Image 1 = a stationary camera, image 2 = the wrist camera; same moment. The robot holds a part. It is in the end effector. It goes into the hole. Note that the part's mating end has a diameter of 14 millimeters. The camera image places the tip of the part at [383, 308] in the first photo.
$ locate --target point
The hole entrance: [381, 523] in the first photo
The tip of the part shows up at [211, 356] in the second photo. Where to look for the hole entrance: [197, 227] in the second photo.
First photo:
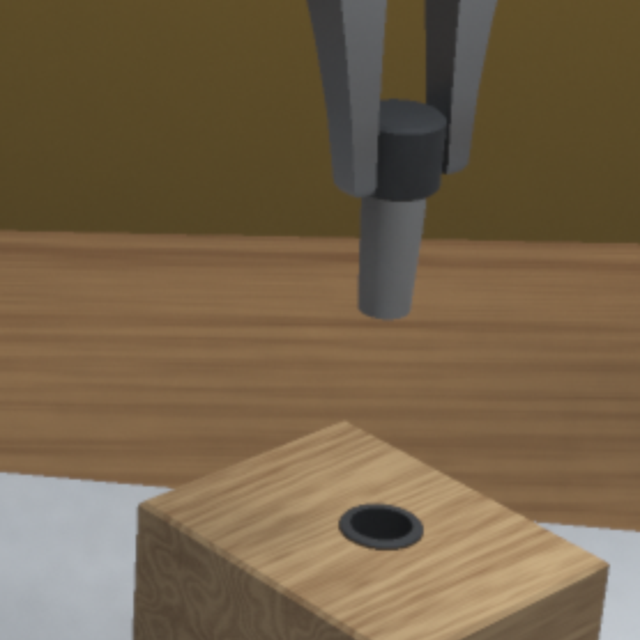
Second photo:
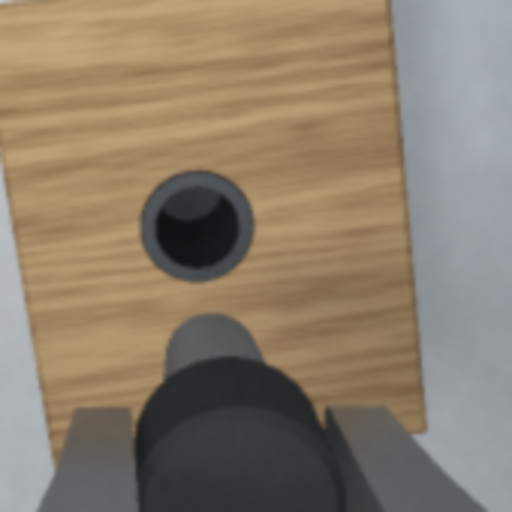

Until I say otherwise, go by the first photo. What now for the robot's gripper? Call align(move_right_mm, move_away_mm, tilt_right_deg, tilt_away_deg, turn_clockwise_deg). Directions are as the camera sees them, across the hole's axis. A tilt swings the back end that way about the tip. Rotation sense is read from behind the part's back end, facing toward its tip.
align(3.9, -5.3, 0, 0, 0)
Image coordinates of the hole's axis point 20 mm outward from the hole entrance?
[388, 448]
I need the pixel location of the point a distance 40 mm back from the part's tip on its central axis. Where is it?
[398, 142]
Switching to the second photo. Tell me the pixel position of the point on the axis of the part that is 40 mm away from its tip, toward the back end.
[234, 482]
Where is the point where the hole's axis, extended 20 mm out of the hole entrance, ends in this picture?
[202, 253]
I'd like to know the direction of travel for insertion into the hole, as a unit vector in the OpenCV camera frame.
[0.04, -0.26, 0.97]
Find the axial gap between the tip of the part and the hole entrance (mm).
53 mm
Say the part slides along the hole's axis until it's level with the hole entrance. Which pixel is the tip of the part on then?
[194, 264]
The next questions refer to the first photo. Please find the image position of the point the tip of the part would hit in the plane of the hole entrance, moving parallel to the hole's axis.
[365, 510]
